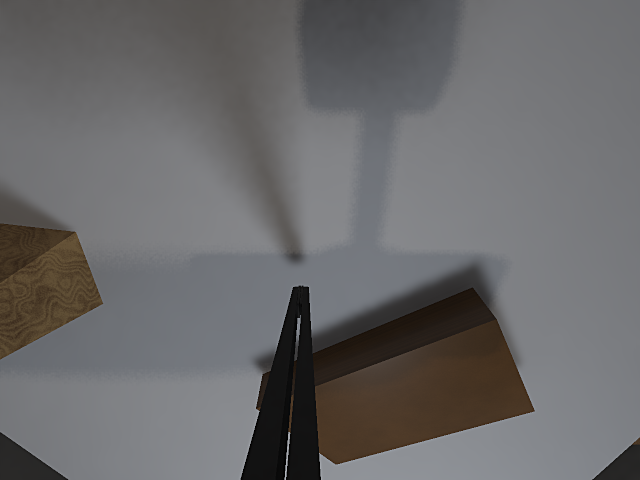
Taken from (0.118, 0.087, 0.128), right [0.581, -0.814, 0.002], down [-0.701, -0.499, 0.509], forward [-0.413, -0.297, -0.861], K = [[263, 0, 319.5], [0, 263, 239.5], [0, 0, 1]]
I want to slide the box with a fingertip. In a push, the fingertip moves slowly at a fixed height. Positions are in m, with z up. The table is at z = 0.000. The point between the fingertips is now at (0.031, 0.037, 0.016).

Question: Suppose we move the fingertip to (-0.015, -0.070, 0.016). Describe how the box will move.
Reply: It slides along with almost no turn.
